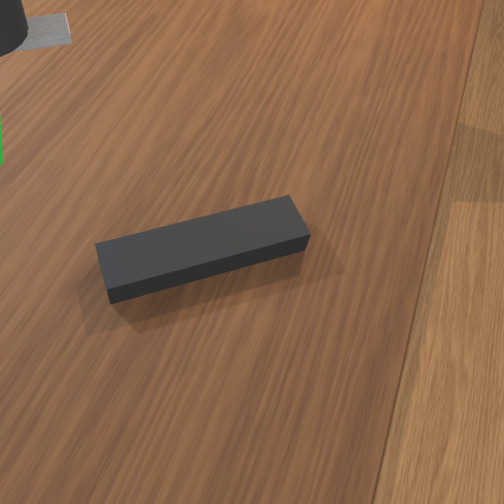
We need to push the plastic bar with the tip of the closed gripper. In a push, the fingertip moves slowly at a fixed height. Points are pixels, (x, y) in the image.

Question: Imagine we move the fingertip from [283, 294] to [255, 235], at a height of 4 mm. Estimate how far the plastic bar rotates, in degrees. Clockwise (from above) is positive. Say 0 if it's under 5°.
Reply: -21
